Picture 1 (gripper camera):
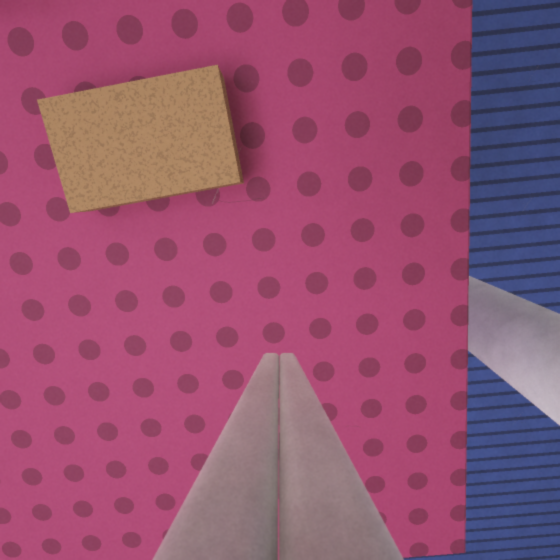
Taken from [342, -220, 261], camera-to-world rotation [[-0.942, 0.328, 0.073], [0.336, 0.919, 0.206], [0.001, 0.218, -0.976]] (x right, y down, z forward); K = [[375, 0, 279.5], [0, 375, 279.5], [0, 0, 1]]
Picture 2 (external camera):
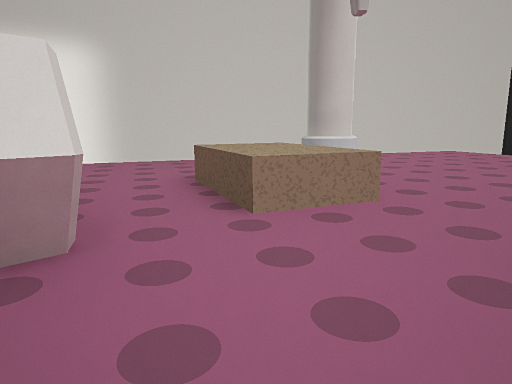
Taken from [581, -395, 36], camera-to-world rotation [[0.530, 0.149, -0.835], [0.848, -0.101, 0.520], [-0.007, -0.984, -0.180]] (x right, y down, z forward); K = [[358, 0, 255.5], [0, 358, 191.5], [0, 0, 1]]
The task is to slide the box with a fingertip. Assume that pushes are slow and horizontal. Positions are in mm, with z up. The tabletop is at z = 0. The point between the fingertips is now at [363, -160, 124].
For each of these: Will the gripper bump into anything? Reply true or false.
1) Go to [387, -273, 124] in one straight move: false
